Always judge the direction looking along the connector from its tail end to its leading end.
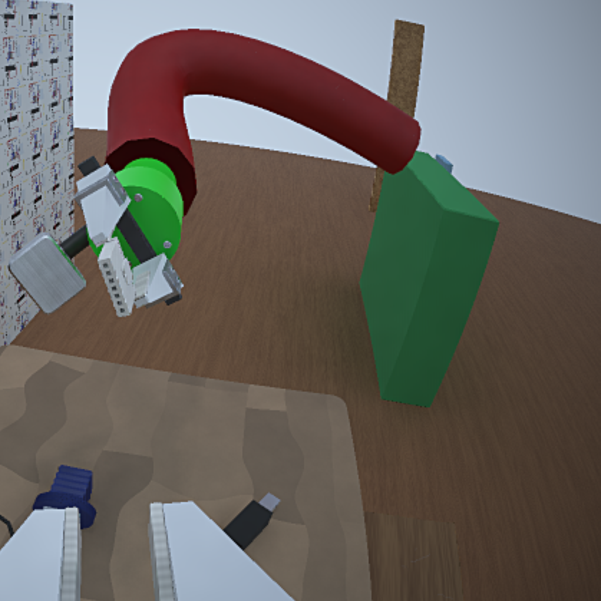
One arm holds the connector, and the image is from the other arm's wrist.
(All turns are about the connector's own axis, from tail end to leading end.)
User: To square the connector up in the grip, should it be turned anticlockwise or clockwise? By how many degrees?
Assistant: 13 degrees clockwise
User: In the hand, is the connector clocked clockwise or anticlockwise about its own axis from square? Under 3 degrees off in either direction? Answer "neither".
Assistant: anticlockwise
